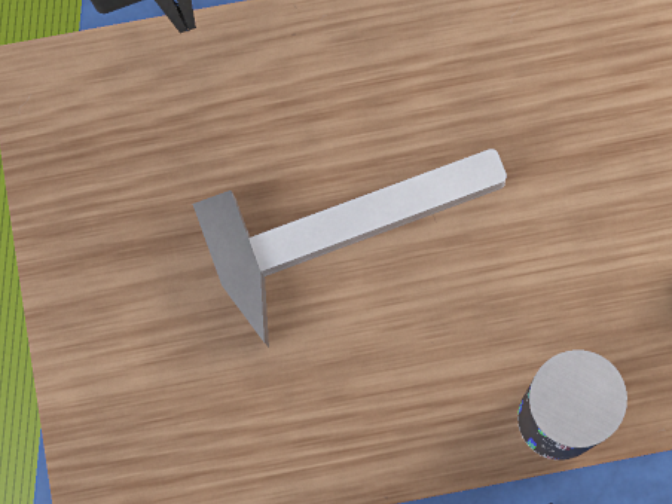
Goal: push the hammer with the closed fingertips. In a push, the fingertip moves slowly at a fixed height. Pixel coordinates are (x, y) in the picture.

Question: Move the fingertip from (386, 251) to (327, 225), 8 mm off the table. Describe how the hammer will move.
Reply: It slides, and turns counterclockwise by about 20° (seen from above).
